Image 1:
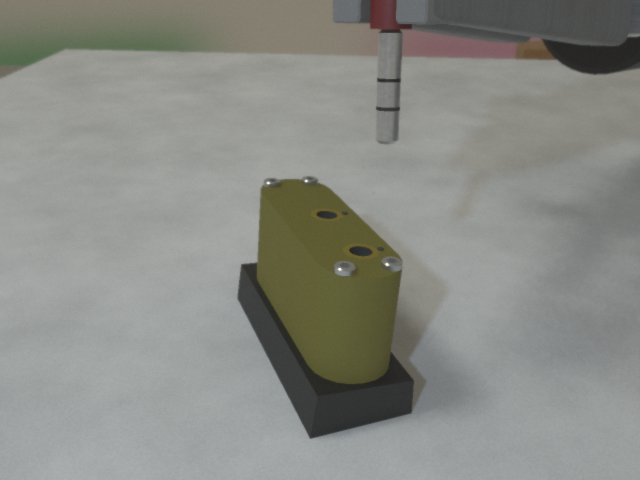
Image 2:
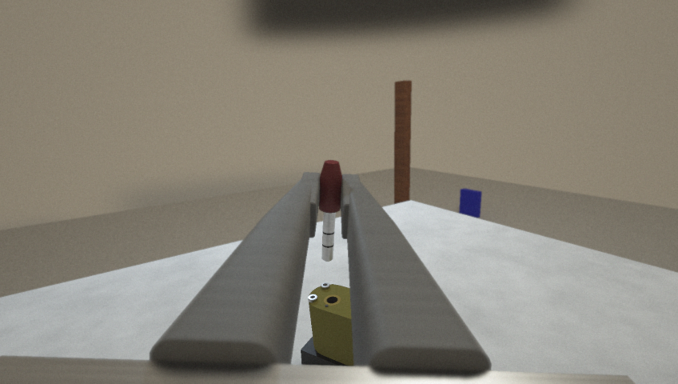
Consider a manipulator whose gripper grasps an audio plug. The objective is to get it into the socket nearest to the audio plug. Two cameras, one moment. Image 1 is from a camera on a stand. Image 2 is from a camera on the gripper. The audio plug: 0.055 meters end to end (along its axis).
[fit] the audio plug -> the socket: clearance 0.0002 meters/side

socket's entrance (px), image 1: (360, 251)
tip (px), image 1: (386, 142)
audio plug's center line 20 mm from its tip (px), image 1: (389, 68)
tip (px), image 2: (327, 259)
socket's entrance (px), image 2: (332, 300)
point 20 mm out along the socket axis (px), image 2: (329, 270)
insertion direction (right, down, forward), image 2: [0.08, 0.95, 0.30]
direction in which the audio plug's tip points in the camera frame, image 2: [-0.05, 0.94, 0.34]
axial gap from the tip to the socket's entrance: 30.8 mm
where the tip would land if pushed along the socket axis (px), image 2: (331, 307)
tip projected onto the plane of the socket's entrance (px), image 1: (374, 244)

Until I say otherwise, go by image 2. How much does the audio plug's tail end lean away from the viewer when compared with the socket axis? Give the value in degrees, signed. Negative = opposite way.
-3.3

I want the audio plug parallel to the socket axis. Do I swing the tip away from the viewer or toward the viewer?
toward

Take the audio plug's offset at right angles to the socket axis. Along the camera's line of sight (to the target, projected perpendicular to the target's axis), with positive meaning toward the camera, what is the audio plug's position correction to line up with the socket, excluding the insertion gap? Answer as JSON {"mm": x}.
{"mm": -6.8}

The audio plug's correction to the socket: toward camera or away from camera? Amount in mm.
Away from camera, 6.8 mm.

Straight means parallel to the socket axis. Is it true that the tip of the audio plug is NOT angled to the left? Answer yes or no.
no

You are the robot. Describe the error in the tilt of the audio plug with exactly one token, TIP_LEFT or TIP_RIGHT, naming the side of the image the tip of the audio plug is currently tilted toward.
TIP_LEFT

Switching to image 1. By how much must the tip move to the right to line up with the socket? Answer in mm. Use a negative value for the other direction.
-3.7

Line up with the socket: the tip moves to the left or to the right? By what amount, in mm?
3.7 mm left
